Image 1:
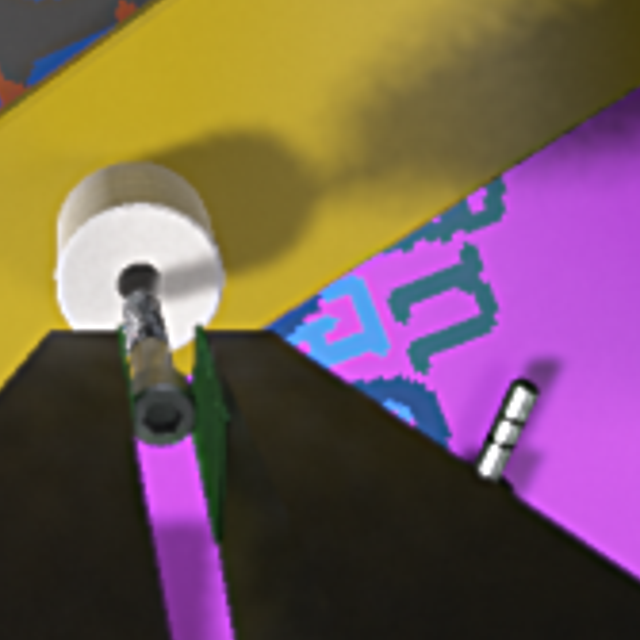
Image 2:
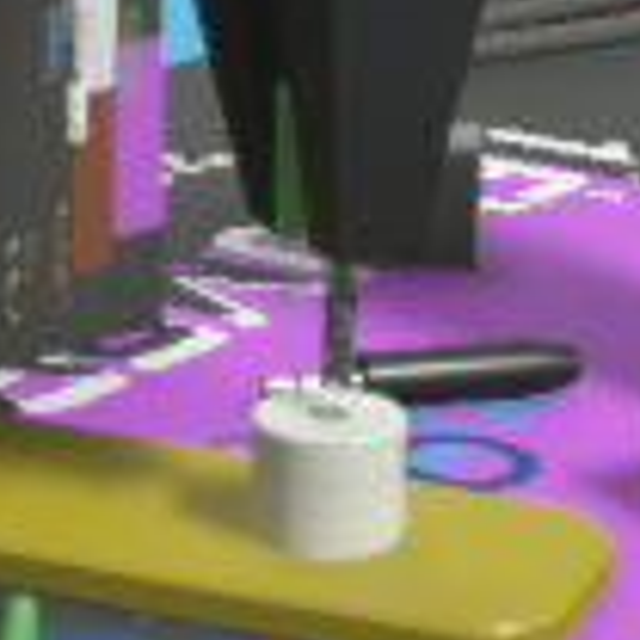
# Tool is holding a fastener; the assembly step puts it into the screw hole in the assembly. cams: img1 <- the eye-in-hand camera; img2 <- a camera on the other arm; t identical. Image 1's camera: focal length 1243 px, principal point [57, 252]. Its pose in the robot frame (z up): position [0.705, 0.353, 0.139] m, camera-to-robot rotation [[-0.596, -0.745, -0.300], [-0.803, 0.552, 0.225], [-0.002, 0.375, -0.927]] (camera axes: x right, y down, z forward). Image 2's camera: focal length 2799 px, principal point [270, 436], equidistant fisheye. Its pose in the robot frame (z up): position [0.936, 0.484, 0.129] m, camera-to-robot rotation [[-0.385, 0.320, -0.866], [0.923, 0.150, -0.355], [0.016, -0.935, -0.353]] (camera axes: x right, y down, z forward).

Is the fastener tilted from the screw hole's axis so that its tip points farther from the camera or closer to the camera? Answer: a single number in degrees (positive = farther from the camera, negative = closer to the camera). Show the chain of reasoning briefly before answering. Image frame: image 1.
If it were straight, the fastener would be seen about 25° from end-on
It's seen about 25° from end-on
Its tail end leans 25 - 25 = 0°
=> 0

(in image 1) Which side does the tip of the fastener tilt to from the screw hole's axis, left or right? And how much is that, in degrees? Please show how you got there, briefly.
Tip at [141, 306]
20 mm back along its center line: [159, 402]
If it were straight, that would be at [155, 402]
The difference has a component of 4.4 px right
At about 11.54 px/mm, that's 4.4 / 11.54 = 0.4 mm
Its tail end leans asin(0.4 / 20) = 1° that way, so its tip points left
=> Left, 1 degree

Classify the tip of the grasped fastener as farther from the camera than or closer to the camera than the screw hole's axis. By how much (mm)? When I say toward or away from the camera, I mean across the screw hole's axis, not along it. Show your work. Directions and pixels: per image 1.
Image 1: tip at [141, 306], screw hole at [140, 283]
Image 2: tip at [337, 384], screw hole at [328, 413]
Let g be the gap along the axis, d the offset away from image 1's camera, and s the offset to the right in image 1
s ≈ -0.2 mm
In image 1 it looks 2.3 mm out along the axis: 0.4 g + 0.92 d = 2.3
In image 2 it looks 3.3 mm out along the axis: 0.94 g + 0.23 d + 0.26 s = 3.3
Solving: g = 3.3 mm, d = 1.1 mm
=> Farther, 1.1 mm
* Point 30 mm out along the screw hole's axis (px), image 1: [162, 430]
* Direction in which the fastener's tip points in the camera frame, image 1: [-0.02, -0.38, 0.93]
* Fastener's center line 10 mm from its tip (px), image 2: [339, 299]
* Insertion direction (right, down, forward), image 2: [-0.02, 0.94, 0.35]
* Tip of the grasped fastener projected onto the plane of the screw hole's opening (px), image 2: [337, 411]
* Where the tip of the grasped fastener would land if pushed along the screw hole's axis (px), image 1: [139, 293]

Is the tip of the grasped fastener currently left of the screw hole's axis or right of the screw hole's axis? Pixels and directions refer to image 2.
Right

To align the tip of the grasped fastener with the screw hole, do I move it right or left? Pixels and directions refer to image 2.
Left
